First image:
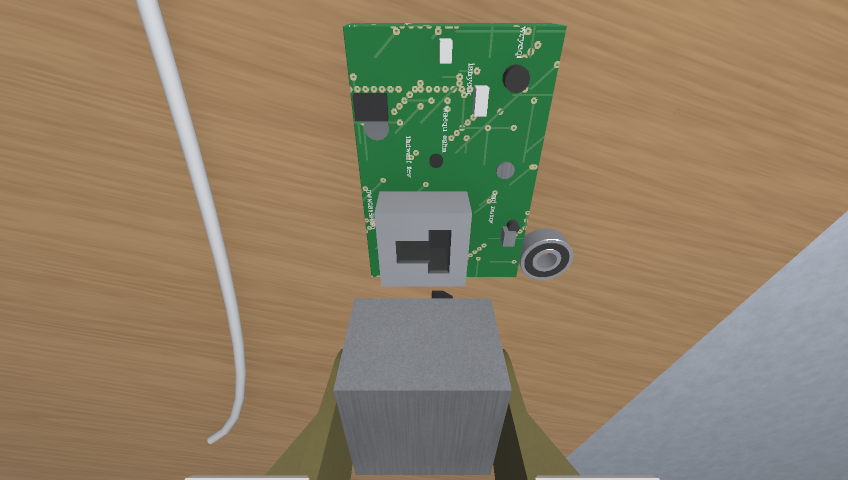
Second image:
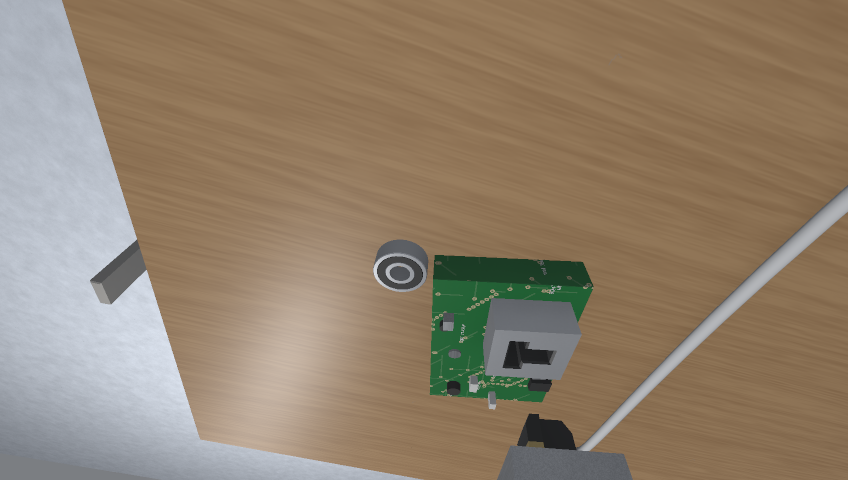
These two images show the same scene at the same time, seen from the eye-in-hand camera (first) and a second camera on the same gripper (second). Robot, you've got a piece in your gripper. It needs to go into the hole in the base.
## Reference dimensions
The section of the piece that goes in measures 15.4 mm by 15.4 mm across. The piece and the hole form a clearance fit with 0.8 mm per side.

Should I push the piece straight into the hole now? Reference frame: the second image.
Yes. It's lined up and straight, so slide it straight in.
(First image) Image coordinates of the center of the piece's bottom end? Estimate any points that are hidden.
(423, 305)
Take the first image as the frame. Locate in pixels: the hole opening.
(423, 252)
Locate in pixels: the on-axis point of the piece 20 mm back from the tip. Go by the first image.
(422, 366)
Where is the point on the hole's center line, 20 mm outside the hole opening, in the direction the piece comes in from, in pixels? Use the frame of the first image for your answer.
(423, 293)
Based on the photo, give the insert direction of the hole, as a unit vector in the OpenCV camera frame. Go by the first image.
[0.00, -0.57, 0.82]
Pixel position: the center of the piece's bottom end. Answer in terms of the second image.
(542, 422)
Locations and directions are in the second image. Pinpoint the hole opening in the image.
(529, 356)
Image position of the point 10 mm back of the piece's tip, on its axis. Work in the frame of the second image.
(549, 455)
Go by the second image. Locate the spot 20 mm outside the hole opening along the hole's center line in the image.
(539, 408)
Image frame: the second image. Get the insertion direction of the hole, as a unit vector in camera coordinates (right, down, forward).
[0.07, -0.62, 0.78]
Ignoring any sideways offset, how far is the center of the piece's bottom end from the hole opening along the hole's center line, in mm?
24.8 mm
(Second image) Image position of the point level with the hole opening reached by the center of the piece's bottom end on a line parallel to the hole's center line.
(529, 356)
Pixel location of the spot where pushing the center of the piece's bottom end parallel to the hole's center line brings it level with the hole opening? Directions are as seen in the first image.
(423, 252)
